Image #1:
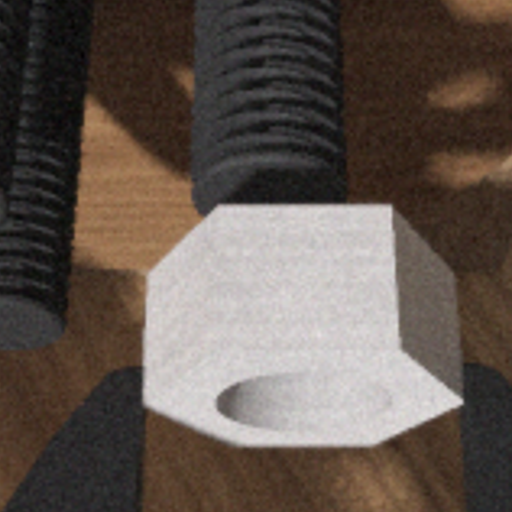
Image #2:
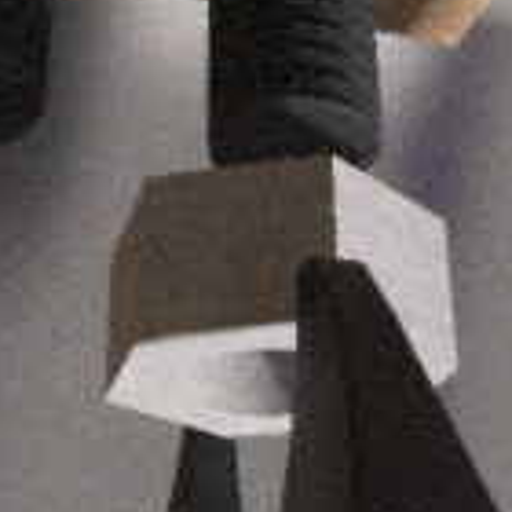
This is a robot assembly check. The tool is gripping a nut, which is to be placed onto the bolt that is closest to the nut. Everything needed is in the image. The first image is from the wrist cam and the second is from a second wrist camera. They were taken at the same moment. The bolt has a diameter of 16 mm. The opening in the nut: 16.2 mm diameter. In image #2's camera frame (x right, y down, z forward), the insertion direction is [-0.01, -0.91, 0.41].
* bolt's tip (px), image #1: [269, 202]
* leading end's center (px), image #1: [301, 271]
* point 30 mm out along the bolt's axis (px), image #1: [271, 502]
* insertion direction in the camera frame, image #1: [-0.02, -0.91, 0.41]
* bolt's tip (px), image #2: [295, 152]
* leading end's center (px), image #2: [272, 237]
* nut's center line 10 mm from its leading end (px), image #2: [274, 344]
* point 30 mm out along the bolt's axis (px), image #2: [305, 489]
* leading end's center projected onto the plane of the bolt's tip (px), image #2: [271, 168]
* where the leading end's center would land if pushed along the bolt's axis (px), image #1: [300, 208]

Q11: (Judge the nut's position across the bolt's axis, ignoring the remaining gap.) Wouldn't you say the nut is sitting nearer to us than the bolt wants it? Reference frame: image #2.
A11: No

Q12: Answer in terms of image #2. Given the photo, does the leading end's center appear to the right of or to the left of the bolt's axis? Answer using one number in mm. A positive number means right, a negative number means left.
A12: -2.2

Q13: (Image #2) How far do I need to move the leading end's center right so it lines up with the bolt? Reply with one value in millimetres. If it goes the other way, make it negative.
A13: +2.2
